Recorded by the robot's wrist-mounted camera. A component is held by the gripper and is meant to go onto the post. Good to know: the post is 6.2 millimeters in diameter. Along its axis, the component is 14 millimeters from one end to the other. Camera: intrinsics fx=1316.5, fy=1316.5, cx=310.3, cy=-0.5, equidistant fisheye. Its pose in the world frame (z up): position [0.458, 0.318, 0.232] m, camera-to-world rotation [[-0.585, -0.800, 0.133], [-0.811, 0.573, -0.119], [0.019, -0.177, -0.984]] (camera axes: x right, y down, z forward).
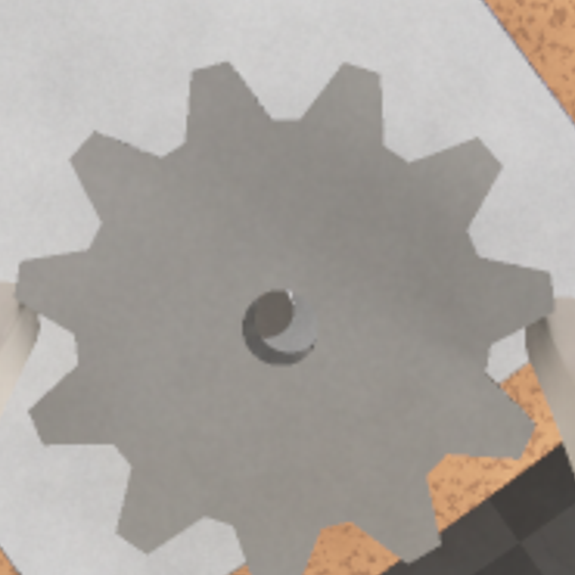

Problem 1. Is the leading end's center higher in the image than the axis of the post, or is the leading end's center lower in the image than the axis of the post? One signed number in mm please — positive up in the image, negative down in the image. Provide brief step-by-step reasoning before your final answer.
Leading end at [289, 318], post at [265, 310]
Gap along the axis ≈ 6.9 mm
Pushed straight on, it lands at [289, 314]
Its miss has a component of 3.9 px down in the image
Scale that way ≈ 8.9 px/mm
Offset = 3.9 / 8.9 = 0.4 mm
Answer: -0.4
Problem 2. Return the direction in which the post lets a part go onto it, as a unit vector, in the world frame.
[0.00, 0.00, -1.00]
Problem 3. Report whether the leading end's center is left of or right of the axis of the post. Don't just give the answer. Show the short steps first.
Leading end at [289, 318], post at [265, 310]
Gap along the axis ≈ 6.9 mm
Pushed straight on, it lands at [289, 314]
Its miss has a component of 23.8 px right
Scale that way ≈ 9.0 px/mm
Offset = 23.8 / 9.0 = 2.6 mm
Answer: right
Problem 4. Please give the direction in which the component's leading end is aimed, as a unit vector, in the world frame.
[-0.03, -0.06, -1.00]
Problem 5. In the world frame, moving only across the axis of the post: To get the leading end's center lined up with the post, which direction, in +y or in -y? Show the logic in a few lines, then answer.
Move right ≈ -2.6 mm, along [-0.58, -0.81, 0.00]
Move down in the image ≈ -0.4 mm, along [-0.81, 0.58, 0.00]
y: -2.6 × -0.81 + -0.4 × 0.58 = 1.9 mm
Answer: +y
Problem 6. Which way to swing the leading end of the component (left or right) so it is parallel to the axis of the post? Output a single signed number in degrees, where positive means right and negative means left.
-4
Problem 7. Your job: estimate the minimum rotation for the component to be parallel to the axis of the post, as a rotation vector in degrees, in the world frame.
[3, -2, 0]
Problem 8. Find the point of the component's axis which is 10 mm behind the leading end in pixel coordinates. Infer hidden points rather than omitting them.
[283, 325]
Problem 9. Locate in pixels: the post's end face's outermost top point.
[265, 282]
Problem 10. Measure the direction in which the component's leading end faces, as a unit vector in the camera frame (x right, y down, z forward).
[0.05, 0.17, 0.98]
